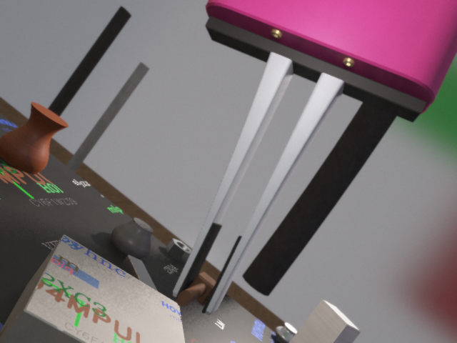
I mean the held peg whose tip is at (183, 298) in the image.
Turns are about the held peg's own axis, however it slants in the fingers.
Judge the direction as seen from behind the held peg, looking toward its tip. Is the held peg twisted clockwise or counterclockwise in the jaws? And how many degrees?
11 deg counterclockwise
